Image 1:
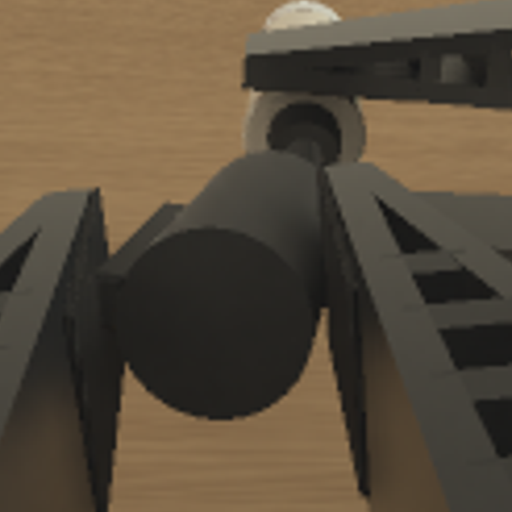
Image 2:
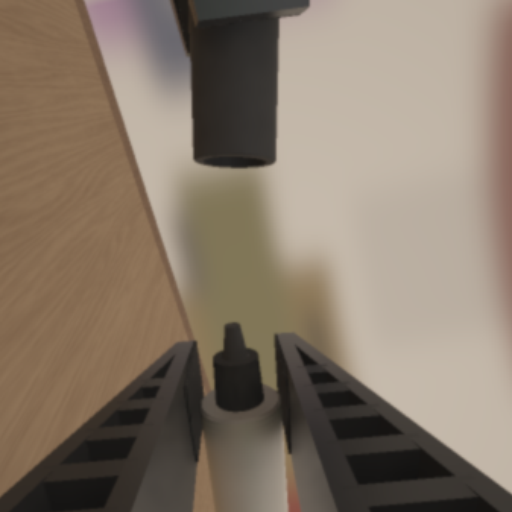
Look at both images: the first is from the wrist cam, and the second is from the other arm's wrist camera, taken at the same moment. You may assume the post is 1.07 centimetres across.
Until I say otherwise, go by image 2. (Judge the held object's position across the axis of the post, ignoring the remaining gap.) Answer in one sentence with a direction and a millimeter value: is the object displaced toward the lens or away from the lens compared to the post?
It is displaced 3.7 mm away from the lens.

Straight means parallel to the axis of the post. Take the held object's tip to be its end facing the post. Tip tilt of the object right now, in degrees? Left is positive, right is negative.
+5°

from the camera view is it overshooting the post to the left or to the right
to the right

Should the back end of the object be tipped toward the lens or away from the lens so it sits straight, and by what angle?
Toward the lens, 7°
